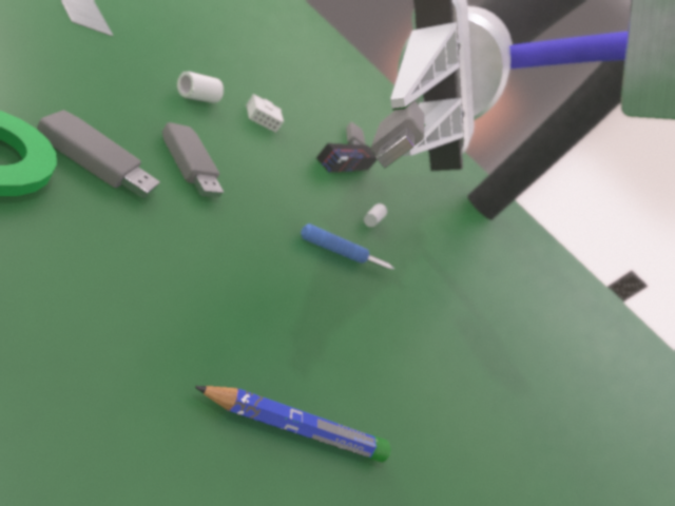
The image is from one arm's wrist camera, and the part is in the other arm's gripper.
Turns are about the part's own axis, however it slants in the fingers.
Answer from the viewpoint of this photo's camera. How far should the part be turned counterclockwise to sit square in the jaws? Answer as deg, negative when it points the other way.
-30

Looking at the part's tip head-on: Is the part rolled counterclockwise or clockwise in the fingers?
Counterclockwise

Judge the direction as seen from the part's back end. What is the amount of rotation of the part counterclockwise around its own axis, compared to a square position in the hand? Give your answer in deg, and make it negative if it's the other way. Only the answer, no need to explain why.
-30

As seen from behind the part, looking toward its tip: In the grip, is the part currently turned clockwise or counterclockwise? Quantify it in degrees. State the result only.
Clockwise, 30°
